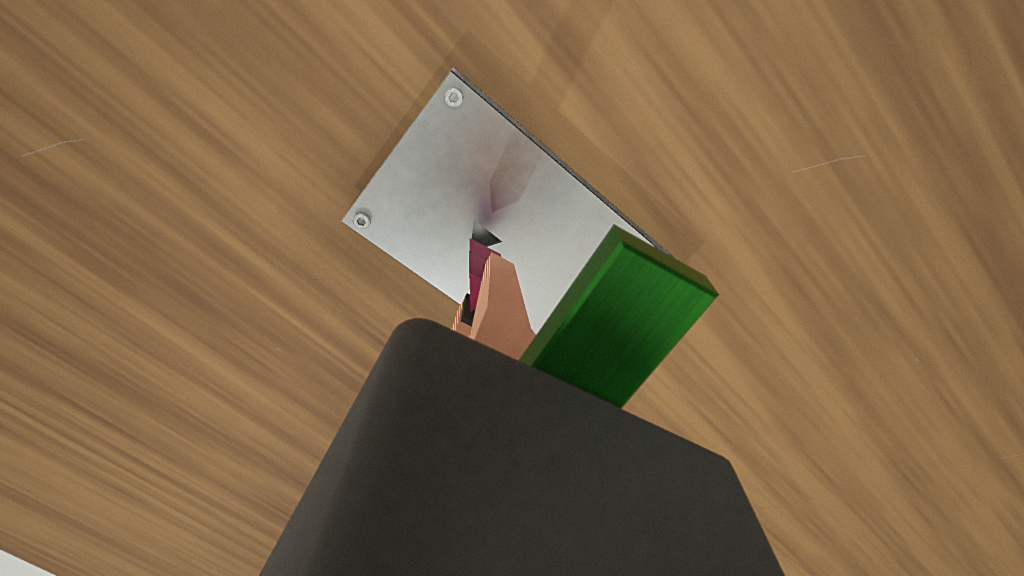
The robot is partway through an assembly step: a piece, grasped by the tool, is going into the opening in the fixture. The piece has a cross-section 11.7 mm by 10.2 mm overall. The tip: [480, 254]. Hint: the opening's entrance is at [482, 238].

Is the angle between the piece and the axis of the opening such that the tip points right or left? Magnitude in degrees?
3° left

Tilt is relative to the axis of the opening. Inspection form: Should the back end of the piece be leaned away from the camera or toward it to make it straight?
The back end should be leaned 5° away from the camera.

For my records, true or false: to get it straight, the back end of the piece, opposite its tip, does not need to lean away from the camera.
False

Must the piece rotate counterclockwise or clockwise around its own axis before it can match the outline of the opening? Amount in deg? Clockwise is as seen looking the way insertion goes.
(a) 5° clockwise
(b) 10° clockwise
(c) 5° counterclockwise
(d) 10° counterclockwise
b

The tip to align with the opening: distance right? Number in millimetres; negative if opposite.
0
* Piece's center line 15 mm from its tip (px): [481, 271]
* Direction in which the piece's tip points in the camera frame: [-0.07, -0.39, 0.92]
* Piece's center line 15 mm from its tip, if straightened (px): [477, 274]
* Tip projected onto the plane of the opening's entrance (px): [482, 238]
